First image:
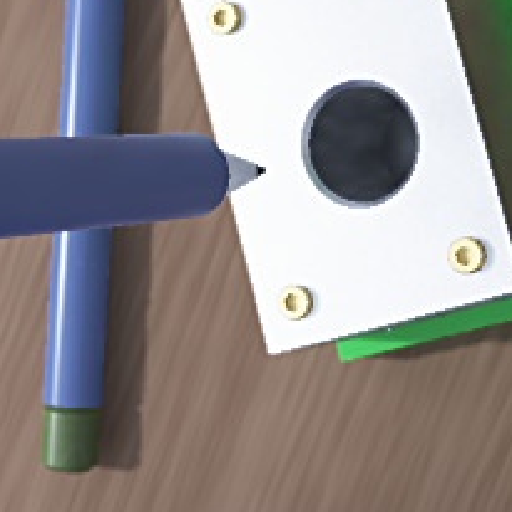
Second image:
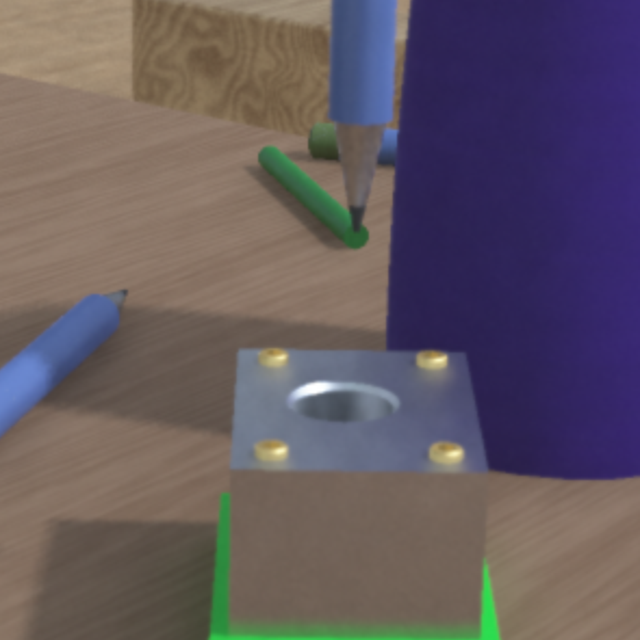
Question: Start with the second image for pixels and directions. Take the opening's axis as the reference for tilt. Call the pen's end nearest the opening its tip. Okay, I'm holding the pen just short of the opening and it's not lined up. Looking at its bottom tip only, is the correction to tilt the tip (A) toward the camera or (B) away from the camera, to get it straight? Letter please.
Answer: B
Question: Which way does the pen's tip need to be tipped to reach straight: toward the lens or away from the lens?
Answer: Away from the lens, by 2°.
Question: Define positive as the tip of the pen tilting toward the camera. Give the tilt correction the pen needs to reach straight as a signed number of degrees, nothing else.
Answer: -2
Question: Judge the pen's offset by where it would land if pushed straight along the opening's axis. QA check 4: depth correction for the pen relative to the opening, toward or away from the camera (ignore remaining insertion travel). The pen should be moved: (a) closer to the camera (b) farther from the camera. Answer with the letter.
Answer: a
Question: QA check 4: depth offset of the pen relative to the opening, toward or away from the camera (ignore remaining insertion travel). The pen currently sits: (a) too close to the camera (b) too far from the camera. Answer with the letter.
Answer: b
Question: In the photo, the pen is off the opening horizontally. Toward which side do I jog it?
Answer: The left side
